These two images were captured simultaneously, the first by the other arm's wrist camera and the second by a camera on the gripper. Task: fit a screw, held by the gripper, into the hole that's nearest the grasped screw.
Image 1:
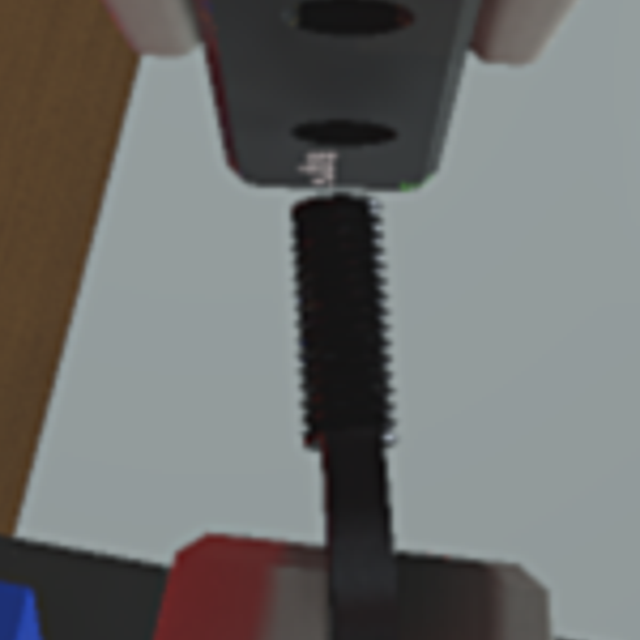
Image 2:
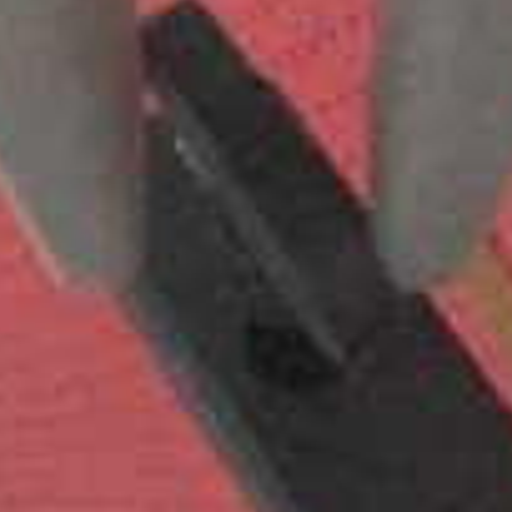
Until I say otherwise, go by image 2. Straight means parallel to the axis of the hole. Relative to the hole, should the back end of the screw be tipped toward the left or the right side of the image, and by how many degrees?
Toward the right side, 2 degrees
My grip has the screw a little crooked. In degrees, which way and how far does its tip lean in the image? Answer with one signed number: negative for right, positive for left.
-2°
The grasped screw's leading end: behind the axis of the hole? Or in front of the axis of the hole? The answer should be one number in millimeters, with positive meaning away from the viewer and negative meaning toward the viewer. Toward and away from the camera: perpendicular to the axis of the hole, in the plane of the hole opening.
3
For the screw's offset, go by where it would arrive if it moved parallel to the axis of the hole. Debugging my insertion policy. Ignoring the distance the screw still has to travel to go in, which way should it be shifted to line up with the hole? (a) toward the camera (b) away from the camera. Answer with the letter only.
a
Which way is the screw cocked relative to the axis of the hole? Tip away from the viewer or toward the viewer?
away
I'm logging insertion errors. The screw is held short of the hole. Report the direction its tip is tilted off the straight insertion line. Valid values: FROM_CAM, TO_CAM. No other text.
FROM_CAM
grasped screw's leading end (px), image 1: (335, 205)
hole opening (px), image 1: (343, 133)
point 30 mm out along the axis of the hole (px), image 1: (336, 508)
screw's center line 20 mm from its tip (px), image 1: (350, 448)
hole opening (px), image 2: (299, 337)
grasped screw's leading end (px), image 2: (281, 277)
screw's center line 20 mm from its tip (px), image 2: (269, 211)
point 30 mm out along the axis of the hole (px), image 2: (297, 200)
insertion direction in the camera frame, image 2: [0.09, 0.37, 0.93]
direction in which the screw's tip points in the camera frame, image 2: [0.12, 0.27, 0.96]
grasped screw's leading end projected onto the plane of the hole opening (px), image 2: (282, 299)
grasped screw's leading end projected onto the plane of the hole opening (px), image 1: (336, 143)
